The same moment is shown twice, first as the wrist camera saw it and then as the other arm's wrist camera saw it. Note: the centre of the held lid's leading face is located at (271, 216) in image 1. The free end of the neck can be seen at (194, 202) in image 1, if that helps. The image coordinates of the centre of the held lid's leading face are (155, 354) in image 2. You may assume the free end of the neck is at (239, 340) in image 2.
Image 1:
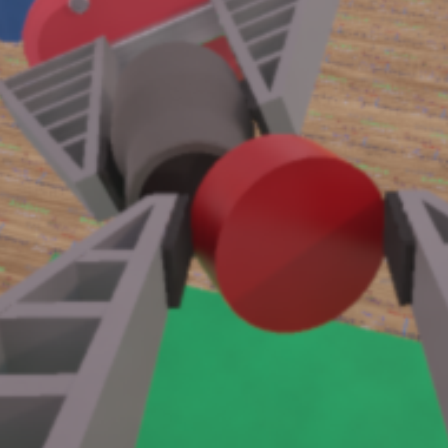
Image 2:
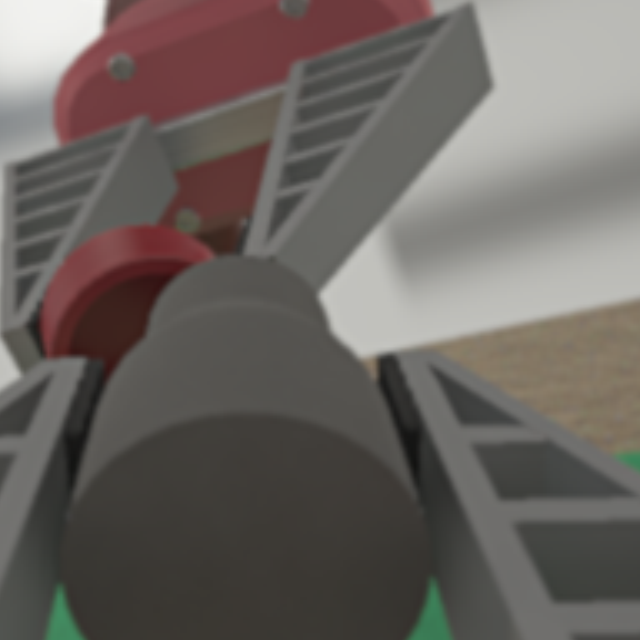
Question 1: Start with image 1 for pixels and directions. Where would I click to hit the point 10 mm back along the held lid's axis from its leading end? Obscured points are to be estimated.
(302, 244)

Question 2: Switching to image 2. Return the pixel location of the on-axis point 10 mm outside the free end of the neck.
(238, 306)

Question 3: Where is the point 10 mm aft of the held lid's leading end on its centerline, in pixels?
(141, 320)

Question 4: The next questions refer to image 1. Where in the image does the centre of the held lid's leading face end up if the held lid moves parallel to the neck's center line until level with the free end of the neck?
(265, 198)

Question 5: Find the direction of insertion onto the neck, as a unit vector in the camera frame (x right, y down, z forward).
[-0.16, -0.46, 0.87]

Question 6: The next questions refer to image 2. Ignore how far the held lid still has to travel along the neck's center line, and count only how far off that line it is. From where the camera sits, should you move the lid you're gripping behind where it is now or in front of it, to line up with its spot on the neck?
In front

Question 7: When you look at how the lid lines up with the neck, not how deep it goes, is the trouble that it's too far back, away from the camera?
Yes

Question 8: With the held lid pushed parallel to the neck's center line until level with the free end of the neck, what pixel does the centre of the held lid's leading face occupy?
(152, 374)

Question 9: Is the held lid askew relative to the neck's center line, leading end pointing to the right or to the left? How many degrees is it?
Right, 14.6°

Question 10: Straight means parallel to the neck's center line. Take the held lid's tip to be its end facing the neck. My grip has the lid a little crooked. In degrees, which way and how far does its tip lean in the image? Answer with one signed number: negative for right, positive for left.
-14.6°

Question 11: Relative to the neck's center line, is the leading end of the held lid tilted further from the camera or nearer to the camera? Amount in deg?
Further, 0.5°

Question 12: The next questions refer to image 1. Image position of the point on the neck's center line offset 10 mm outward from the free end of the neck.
(200, 238)

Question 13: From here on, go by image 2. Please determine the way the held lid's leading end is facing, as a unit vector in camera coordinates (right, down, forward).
[0.23, 0.41, -0.88]
